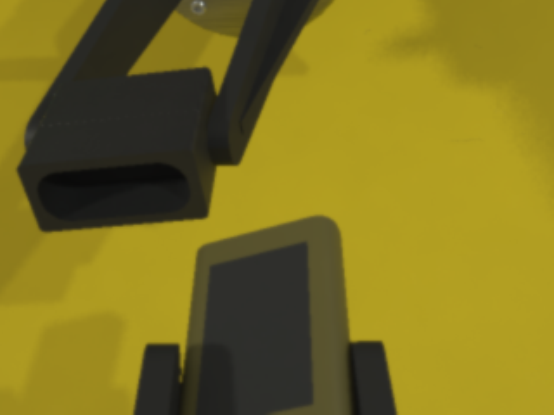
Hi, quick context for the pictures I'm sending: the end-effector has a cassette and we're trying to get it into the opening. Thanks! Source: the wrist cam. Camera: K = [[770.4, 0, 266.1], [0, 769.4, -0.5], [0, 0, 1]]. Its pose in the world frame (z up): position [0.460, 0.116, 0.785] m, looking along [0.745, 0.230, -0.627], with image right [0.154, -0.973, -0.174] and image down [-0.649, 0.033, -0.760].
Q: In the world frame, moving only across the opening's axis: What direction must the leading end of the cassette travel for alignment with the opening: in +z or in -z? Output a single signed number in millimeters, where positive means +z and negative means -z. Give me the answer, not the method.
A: +4
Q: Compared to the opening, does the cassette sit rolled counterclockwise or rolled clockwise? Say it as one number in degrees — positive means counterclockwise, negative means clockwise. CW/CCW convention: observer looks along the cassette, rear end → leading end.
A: +12
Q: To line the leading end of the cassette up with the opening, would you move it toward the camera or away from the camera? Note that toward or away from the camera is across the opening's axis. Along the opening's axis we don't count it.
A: away
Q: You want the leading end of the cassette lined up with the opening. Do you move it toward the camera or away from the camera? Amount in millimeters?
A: away, 7 mm
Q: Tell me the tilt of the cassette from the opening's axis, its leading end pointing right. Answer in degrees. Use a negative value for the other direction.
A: -3
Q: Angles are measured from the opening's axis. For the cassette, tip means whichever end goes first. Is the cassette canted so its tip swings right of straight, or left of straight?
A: Left
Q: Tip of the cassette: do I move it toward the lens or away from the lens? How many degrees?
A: Away from the lens, 3°
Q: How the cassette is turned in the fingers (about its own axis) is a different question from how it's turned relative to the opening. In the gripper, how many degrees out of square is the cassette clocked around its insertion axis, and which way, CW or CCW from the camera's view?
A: 21° CCW
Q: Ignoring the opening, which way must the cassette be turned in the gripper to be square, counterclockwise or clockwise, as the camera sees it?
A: It must be turned clockwise in the gripper.
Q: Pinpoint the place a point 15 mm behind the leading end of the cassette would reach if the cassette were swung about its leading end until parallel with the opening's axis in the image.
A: (262, 320)
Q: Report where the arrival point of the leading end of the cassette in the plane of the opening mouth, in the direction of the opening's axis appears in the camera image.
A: (271, 194)
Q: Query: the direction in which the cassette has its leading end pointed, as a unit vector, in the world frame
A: [0.98, 0.16, -0.14]
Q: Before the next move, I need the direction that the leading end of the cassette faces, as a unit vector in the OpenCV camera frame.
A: [0.02, -0.52, 0.85]
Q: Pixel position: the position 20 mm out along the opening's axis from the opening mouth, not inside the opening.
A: (84, 279)
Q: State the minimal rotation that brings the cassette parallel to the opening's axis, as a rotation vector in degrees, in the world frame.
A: [-1, 4, -1]
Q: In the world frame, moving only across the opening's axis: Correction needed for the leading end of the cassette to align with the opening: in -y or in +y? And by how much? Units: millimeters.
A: +y, 28 mm
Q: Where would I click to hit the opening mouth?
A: (113, 192)
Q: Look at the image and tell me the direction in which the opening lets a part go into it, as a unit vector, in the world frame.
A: [0.97, 0.14, -0.21]
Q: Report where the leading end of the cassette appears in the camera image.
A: (267, 244)
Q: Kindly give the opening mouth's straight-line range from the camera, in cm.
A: 14.7 cm
